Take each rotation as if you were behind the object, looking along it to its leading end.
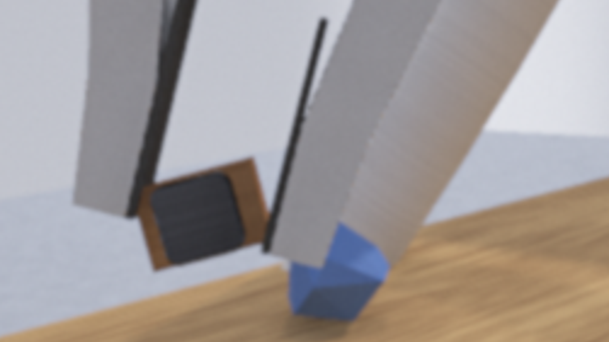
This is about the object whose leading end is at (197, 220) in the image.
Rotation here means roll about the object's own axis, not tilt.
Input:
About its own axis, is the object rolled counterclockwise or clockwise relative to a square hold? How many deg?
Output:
clockwise, 29°

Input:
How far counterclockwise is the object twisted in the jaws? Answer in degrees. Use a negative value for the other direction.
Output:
-29
